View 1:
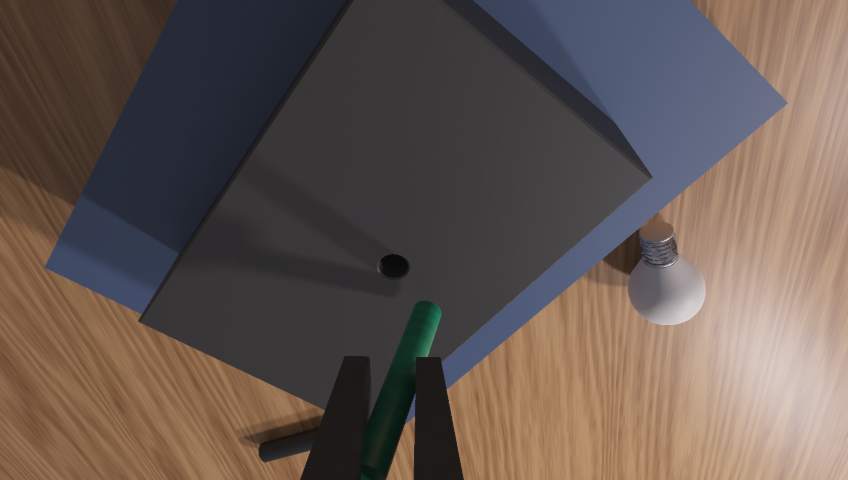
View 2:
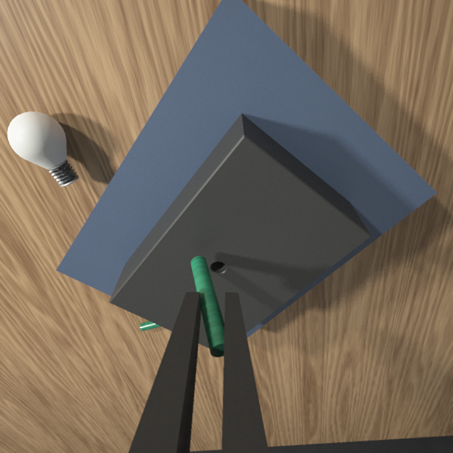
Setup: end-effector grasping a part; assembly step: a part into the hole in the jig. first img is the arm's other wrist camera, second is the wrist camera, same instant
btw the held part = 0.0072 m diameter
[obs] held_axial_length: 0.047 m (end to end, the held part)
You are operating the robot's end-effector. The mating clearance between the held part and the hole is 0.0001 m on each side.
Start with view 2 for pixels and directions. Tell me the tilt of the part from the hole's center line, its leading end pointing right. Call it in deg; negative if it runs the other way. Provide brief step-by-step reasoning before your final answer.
Leading end at (198, 262)
30 mm back along its center line: (211, 312)
If it were straight, that would be at (192, 314)
The difference has a component of 19.0 px right
At about 2.66 px/mm, that's 19.0 / 2.66 = 7.1 mm
Its rear end leans asin(7.1 / 30) = 14° that way, so its leading end points left
Answer: -14
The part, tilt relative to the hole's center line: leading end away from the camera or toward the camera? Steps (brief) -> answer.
If it were straight, the part would be seen about 41° from end-on
It's seen about 40° from end-on
Its rear end leans 41 - 40 = 1° toward the camera, so its leading end points away from the camera
Answer: Away
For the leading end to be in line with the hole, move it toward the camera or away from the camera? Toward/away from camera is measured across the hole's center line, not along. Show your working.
View 2: leading end at (198, 262), hole at (218, 267)
View 1: leading end at (427, 311), hole at (393, 267)
Let g be the gap along the axis, d the offset away from view 2's camera, and s the offset to the right in view 2
s ≈ -9.5 mm
In view 2 it looks -2.1 mm out along the axis: 0.67 g + 0.74 d + 0.03 s = -2.1
In view 1 it looks 10.5 mm out along the axis: 0.61 g - 0.79 d - 0.01 s = 10.5
Solving: g = 6.4 mm, d = -8.2 mm
Answer: Away
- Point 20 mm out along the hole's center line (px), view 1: (388, 321)
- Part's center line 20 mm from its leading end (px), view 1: (405, 370)
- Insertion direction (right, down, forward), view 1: [0.00, -0.57, 0.82]
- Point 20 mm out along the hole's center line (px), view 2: (216, 298)
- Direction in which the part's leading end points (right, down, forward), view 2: [-0.24, -0.54, 0.80]
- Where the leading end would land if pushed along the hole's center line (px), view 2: (199, 253)
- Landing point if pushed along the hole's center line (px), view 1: (427, 295)
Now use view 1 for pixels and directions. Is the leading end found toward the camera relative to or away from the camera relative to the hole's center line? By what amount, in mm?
Away, 8.7 mm
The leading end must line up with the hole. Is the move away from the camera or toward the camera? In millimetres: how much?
Toward, 8.7 mm
